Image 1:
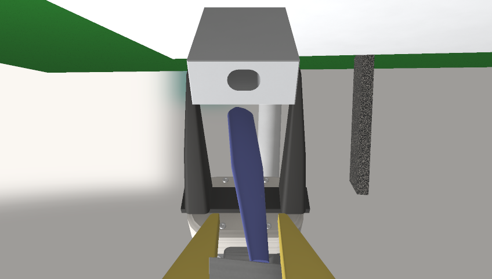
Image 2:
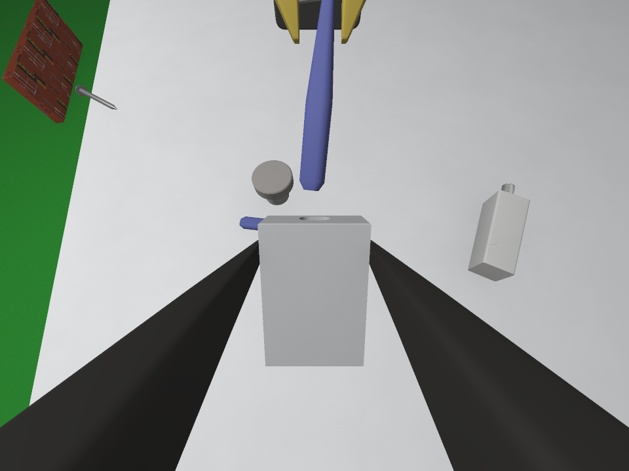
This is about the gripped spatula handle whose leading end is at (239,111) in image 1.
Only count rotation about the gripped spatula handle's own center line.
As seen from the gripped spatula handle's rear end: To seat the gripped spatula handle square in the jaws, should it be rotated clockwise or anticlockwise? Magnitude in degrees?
Anticlockwise, 19 degrees
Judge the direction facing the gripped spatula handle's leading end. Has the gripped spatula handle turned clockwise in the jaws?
No
